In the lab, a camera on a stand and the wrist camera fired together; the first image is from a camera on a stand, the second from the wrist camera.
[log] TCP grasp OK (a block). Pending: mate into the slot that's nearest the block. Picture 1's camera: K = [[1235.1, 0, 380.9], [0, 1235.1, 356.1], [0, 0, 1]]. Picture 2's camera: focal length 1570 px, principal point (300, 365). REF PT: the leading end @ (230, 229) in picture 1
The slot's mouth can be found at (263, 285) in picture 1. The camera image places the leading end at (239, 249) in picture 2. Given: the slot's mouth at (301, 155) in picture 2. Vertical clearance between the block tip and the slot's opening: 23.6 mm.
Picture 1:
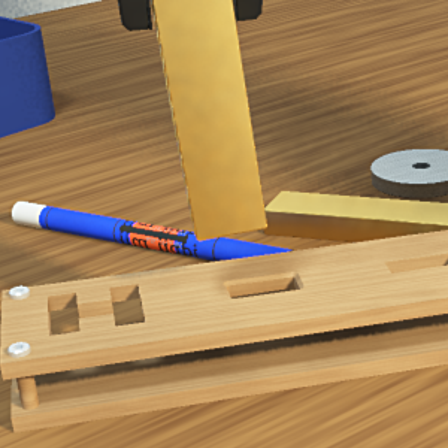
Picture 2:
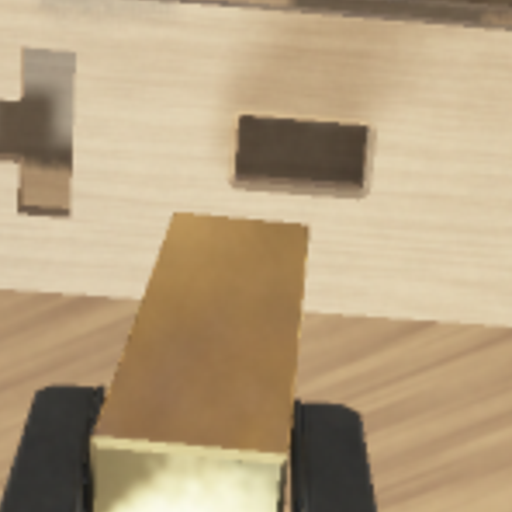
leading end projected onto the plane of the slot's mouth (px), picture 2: (240, 202)
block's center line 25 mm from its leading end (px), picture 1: (216, 149)
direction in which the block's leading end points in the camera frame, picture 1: [0.10, 0.87, 0.48]
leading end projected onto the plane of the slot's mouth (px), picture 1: (237, 301)
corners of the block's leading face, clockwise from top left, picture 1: (195, 230), (260, 217), (265, 229), (198, 241)
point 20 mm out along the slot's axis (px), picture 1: (257, 225)

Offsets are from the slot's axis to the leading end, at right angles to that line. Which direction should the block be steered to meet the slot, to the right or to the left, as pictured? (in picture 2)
It should be steered to the right.

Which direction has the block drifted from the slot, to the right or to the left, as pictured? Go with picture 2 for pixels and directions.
It has drifted to the left.
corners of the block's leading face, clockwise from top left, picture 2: (177, 214), (306, 226), (300, 284), (173, 271)
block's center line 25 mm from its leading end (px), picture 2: (226, 306)

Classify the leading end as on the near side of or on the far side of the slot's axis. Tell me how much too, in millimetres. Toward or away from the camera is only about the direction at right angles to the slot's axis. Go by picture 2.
7.9 mm to the far side

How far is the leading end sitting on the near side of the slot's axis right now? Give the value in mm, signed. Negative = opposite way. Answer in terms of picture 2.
-7.9

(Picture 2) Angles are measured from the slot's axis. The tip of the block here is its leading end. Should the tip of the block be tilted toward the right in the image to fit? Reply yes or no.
no

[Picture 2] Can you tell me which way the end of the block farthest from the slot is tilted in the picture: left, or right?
Left
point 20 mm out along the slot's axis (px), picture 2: (305, 190)
